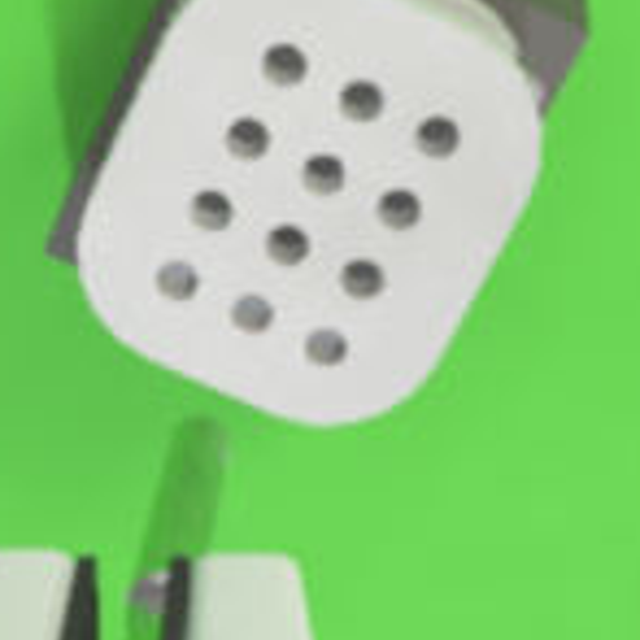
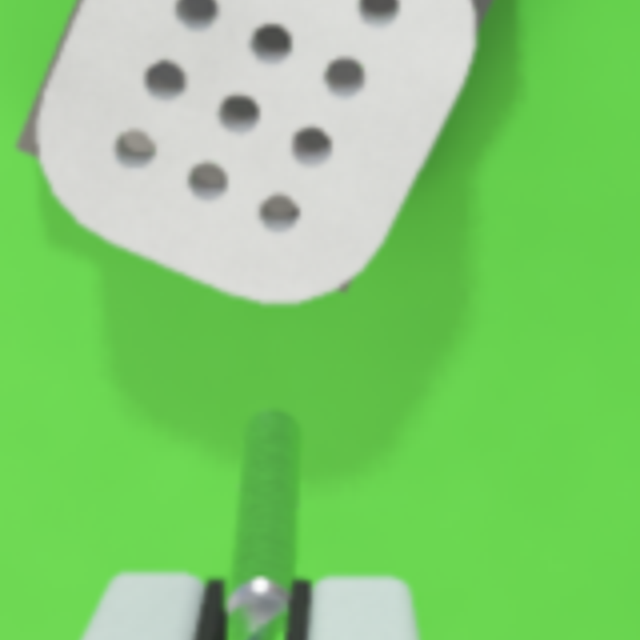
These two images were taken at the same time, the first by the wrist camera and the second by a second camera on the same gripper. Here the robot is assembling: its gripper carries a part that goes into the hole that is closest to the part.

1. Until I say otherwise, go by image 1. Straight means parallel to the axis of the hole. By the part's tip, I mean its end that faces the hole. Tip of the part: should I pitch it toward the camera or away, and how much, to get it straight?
Toward, 2°

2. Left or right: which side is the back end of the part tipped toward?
Left
